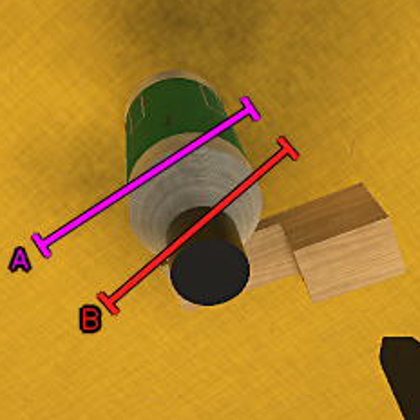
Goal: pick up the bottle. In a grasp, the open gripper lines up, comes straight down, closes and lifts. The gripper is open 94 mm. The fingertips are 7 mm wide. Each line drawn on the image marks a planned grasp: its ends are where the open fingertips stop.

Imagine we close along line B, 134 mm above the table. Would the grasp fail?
No
